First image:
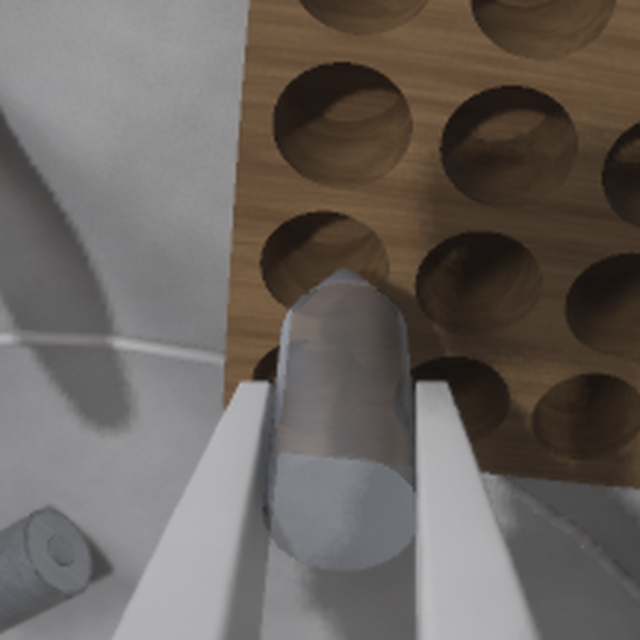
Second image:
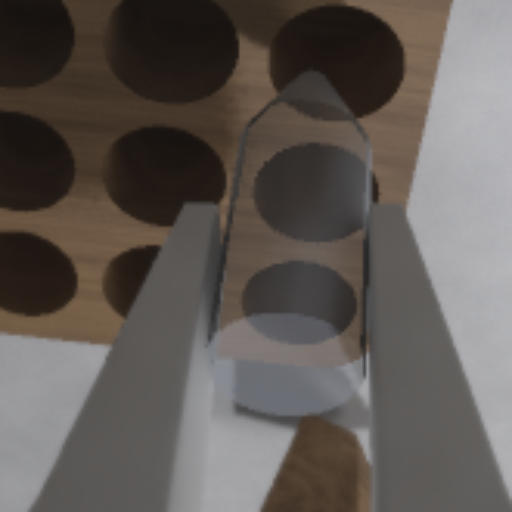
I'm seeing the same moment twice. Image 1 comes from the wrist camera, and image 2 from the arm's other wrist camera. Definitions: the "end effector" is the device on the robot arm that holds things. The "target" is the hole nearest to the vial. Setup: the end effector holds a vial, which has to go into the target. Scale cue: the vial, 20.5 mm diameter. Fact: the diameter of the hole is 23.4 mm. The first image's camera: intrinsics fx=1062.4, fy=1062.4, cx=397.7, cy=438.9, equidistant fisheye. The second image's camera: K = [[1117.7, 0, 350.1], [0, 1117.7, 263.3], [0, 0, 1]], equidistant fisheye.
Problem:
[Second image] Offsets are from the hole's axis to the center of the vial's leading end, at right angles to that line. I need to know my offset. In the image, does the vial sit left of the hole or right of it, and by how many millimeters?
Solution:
Left of it, 4 mm
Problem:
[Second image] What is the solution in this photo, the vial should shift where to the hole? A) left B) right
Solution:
B
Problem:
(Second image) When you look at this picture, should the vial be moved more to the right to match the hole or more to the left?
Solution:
right
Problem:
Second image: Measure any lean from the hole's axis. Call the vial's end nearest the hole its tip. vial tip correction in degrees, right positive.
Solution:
-2
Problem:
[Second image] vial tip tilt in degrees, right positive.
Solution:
2
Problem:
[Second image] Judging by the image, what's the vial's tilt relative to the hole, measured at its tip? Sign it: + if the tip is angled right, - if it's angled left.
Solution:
2°
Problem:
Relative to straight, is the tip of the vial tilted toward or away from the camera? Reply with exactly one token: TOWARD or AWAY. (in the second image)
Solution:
TOWARD
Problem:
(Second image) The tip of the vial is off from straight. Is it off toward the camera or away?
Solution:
toward
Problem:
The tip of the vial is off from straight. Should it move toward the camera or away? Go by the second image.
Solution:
away
